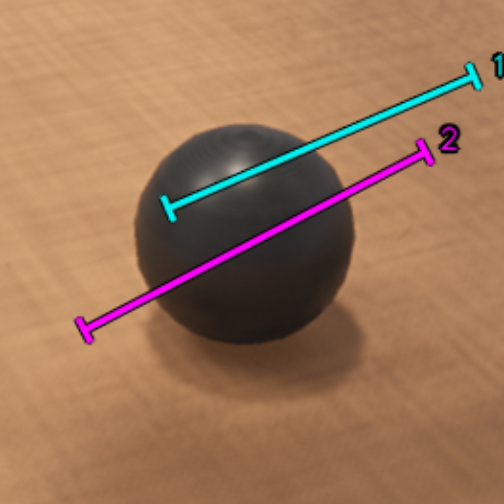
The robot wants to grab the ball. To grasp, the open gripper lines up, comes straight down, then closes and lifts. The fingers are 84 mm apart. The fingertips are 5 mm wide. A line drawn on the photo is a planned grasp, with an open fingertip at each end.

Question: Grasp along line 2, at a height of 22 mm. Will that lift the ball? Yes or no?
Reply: Yes
